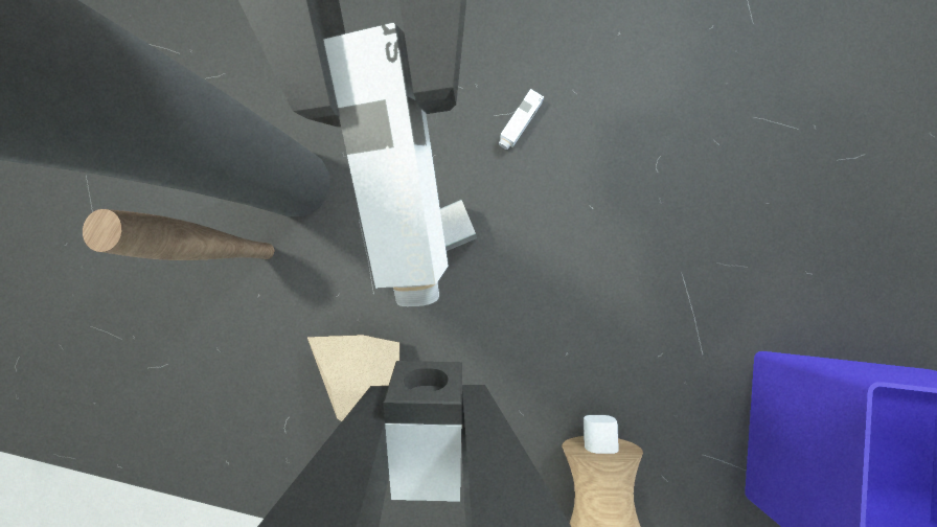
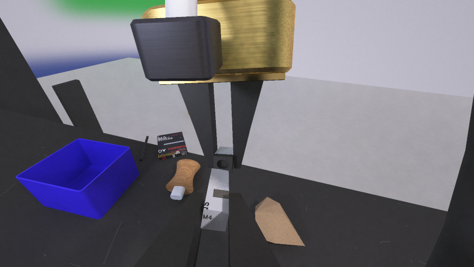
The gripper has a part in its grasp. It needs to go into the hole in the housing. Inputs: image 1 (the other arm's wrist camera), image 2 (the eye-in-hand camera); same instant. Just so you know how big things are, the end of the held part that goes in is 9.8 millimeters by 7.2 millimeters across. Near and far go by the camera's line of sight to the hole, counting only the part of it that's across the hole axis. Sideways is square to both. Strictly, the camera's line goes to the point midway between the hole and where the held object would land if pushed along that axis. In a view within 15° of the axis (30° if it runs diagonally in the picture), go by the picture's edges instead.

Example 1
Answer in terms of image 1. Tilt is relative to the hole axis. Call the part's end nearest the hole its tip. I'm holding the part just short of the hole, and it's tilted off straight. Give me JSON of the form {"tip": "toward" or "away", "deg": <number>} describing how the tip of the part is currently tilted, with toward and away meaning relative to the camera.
{"tip": "toward", "deg": 4}
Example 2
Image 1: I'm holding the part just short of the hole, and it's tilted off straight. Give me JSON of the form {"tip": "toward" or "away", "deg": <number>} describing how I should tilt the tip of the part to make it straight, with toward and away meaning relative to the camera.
{"tip": "away", "deg": 4}
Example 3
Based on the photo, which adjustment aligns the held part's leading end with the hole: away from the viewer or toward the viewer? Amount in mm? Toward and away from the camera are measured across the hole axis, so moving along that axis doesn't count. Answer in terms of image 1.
1.7 mm away
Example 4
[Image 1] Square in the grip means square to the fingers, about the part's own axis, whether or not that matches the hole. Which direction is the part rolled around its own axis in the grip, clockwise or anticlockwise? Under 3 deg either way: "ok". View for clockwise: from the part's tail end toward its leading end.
Clockwise
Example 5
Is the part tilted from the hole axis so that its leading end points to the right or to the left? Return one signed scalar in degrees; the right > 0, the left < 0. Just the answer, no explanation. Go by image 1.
8
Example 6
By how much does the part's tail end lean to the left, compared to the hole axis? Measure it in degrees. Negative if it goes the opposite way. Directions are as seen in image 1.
8
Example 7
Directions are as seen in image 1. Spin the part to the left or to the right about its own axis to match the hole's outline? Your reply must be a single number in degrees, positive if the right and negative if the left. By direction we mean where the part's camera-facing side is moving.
9
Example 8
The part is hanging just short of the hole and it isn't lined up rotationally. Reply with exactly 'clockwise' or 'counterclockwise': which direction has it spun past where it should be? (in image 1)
clockwise
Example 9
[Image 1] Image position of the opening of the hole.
[426, 379]
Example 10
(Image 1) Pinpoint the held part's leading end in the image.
[418, 299]
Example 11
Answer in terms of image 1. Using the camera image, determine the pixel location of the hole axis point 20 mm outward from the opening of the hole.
[424, 308]
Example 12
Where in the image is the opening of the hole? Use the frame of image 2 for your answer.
[222, 164]
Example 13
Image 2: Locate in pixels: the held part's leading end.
[219, 172]
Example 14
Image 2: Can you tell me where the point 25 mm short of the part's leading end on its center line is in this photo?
[217, 191]
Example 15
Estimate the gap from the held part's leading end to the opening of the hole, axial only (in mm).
23.2
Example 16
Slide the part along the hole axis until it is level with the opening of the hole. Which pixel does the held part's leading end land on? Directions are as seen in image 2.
[223, 162]
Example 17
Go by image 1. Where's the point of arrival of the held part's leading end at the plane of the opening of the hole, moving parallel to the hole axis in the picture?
[421, 384]
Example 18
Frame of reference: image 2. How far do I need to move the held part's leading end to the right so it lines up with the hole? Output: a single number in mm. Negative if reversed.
-0.3
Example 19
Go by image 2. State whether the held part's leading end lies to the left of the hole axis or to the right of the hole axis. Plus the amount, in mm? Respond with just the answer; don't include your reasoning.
0.3 mm right
